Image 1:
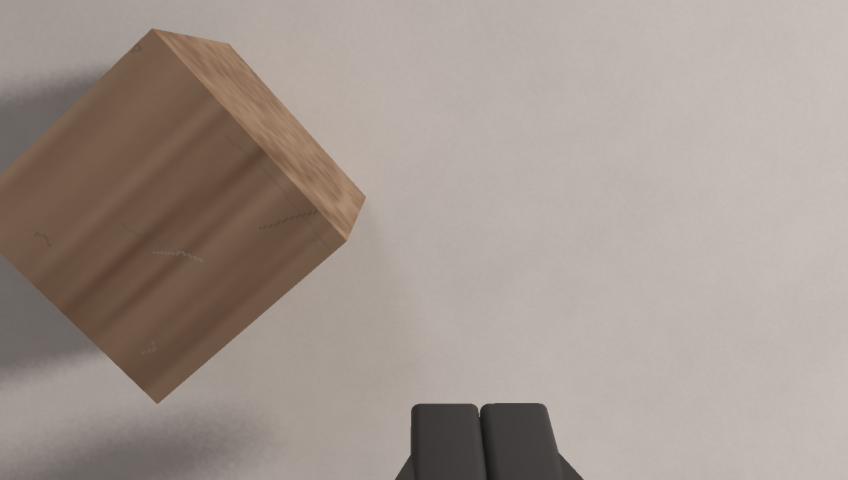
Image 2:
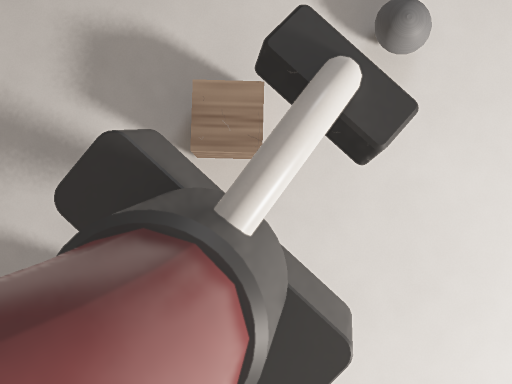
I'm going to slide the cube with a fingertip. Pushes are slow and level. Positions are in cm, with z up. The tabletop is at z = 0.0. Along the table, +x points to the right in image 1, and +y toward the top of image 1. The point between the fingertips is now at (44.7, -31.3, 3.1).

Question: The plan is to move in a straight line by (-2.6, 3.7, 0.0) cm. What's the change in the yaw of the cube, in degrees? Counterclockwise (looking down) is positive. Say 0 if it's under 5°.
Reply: 24

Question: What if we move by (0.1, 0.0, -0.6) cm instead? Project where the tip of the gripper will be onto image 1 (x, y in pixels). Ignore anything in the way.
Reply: (478, 411)

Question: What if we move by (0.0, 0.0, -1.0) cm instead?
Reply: (473, 399)

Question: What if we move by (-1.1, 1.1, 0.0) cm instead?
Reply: (412, 363)
